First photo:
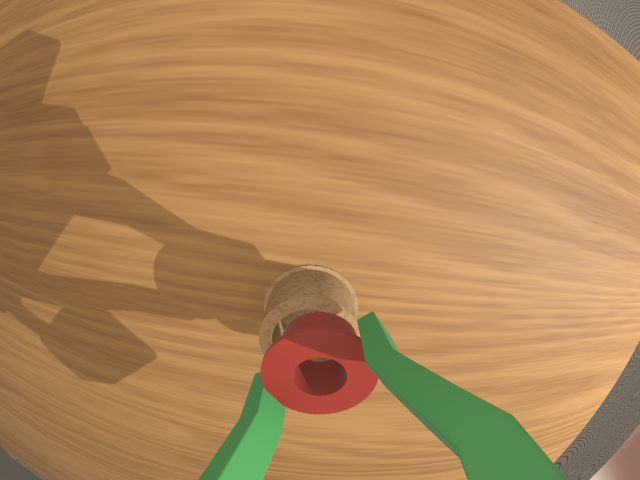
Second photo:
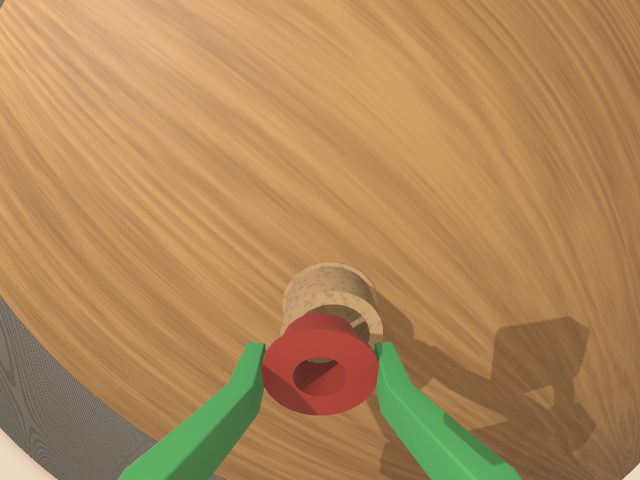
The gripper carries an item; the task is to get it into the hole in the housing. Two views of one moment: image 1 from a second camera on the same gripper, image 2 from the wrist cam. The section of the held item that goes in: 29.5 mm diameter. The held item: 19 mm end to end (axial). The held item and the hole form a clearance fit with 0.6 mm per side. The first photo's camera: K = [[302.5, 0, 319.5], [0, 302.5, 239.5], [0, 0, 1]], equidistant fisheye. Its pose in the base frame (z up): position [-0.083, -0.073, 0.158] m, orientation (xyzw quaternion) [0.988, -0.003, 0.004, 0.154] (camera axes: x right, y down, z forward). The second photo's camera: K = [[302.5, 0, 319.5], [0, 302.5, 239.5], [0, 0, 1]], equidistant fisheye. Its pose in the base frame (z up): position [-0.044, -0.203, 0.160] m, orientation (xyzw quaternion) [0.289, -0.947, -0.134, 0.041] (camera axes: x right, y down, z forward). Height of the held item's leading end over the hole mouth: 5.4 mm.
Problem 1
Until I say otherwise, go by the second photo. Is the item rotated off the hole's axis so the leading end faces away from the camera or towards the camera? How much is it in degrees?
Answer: 0°
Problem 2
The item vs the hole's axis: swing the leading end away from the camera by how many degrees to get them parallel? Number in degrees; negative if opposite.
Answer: 0
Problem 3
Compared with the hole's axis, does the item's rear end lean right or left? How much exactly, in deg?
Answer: 0°
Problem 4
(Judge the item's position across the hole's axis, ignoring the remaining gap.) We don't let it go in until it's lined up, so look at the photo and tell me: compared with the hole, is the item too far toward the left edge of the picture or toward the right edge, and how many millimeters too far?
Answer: Toward the left edge, 4.8 mm
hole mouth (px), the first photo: (309, 341)
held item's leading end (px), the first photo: (319, 344)
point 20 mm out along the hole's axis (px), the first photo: (308, 374)
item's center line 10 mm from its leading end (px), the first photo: (319, 360)
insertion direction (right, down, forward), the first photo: [-0.01, -0.30, 0.95]
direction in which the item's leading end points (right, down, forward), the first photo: [-0.01, -0.30, 0.95]
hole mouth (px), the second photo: (332, 337)
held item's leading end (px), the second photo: (319, 345)
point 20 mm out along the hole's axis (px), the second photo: (333, 369)
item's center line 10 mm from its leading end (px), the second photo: (319, 361)
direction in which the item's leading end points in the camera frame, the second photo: [0.00, -0.28, 0.96]
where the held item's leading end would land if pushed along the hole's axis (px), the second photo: (319, 337)
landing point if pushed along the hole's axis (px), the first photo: (319, 336)
